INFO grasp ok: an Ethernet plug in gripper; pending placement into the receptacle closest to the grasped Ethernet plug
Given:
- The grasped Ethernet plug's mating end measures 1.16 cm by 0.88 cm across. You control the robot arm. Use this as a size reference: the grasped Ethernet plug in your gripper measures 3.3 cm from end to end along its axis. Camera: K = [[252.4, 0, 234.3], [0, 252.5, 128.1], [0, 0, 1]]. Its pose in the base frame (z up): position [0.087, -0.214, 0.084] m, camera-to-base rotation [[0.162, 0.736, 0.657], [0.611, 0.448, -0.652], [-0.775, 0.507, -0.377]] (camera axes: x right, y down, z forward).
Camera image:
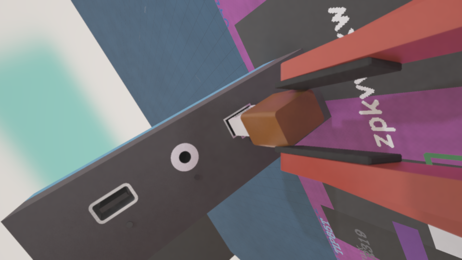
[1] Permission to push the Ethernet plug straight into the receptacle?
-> Yes. It's lined up and straight, so guide it straight in.
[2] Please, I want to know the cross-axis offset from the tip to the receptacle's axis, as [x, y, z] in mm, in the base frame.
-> [0.0, 0.0, 0.1]
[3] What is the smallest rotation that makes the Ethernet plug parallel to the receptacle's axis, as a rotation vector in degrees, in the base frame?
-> [0, 0, 0]
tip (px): (243, 120)
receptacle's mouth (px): (241, 120)
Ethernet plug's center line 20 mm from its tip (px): (273, 118)
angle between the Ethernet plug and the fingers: 1°
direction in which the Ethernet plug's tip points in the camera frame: [-0.43, 0.00, 0.90]
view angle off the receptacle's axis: 28°
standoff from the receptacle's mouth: 1.6 mm
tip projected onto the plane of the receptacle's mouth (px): (241, 120)
